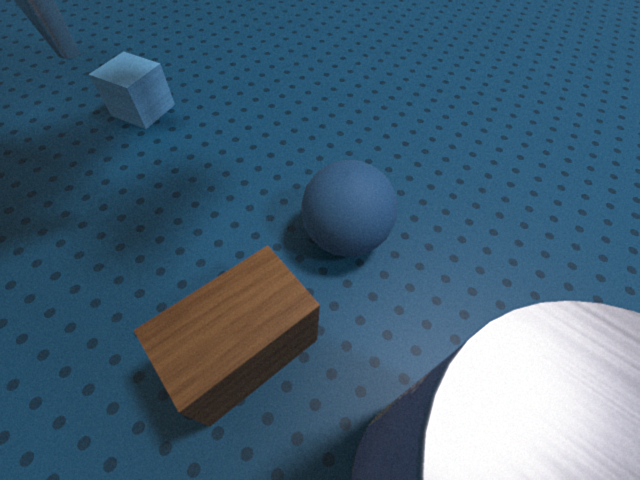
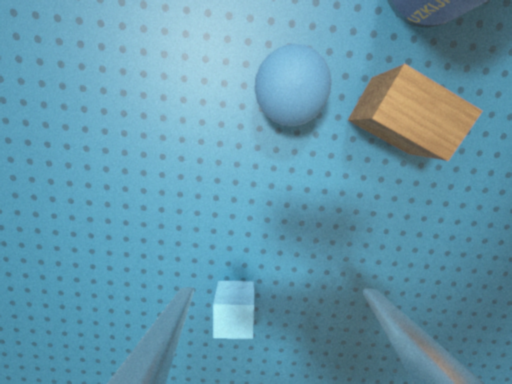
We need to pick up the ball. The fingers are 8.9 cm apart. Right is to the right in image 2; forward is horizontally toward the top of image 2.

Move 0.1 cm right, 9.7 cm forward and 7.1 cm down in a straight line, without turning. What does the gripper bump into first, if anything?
Nothing
